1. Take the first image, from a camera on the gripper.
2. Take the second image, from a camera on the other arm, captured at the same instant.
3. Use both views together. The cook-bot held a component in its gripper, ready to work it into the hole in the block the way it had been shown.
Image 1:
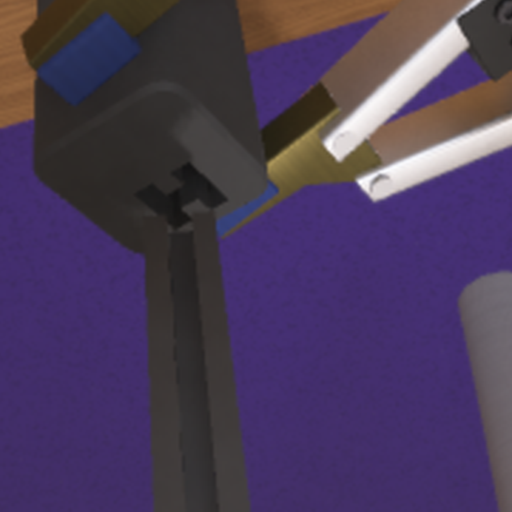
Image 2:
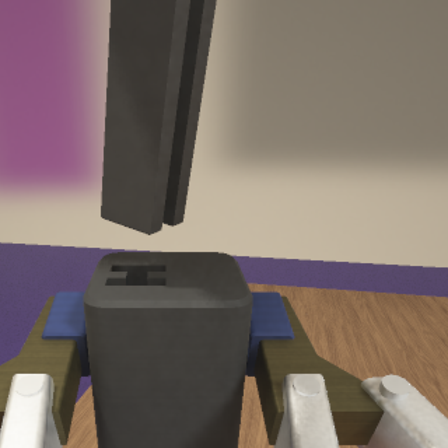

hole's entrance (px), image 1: (182, 197)
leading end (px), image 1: (181, 239)
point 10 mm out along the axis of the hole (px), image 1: (186, 239)
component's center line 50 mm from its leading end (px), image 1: (200, 482)
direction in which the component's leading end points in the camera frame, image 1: [-0.12, -0.67, 0.73]
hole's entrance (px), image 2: (137, 274)
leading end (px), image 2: (142, 221)
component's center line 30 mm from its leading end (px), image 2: (161, 37)
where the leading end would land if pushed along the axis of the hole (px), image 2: (144, 274)
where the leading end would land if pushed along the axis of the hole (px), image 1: (176, 192)
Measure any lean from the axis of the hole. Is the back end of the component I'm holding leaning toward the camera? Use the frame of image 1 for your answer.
Yes.
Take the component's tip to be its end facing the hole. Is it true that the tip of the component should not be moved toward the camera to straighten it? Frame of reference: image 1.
No
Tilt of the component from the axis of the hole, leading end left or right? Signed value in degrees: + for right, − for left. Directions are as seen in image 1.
1
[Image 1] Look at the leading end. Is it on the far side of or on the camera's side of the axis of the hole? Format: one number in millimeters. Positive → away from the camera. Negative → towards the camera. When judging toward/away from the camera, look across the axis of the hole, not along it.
-1
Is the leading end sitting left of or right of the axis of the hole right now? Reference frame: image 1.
left
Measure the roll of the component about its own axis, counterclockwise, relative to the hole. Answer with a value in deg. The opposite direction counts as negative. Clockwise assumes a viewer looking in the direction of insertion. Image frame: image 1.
-33
